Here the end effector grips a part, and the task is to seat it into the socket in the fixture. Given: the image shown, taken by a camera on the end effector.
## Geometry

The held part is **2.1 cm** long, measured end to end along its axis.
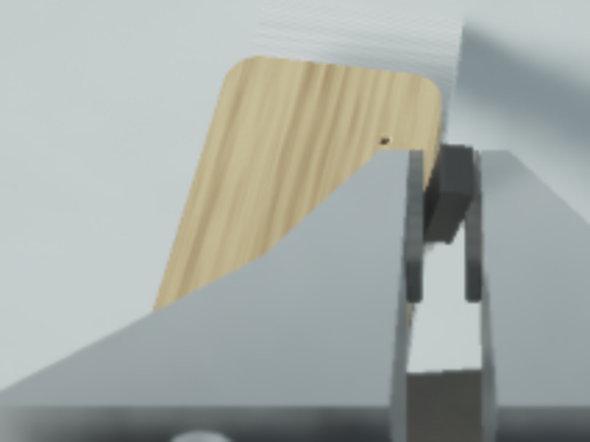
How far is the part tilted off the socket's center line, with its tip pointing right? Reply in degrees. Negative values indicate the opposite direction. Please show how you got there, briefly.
Tip at (429, 238)
20 mm back along its center line: (457, 170)
If it were straight, that would be at (427, 157)
The difference has a component of 28.8 px right
At about 9.3 px/mm, that's 28.8 / 9.3 = 3.1 mm
Its back end leans asin(3.1 / 20) = 9° that way, so its tip points left
Answer: -9
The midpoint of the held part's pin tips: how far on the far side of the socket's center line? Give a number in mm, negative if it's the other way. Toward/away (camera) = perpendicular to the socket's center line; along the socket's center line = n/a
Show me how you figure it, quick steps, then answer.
Tip at (429, 238), socket at (383, 148)
Gap along the axis ≈ 1.3 mm
Pushed straight in, it lands at (429, 243)
Its miss has a component of 98.3 px toward the camera
Scale that way ≈ 6.76 px/mm
Offset = 98.3 / 6.76 = 14.5 mm
Answer: -14.5
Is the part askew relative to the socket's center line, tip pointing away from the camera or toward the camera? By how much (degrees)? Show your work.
Tip at (429, 238)
20 mm back along its center line: (457, 170)
If it were straight, that would be at (427, 157)
The difference has a component of 14.2 px toward the camera
At about 8.03 px/mm, that's 14.2 / 8.03 = 1.8 mm
Its back end leans asin(1.8 / 20) = 5° that way, so its tip points away from the camera
Answer: Away, 5°
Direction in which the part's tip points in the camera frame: [-0.16, 0.42, 0.89]
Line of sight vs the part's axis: 23°
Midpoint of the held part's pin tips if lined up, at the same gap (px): (382, 142)
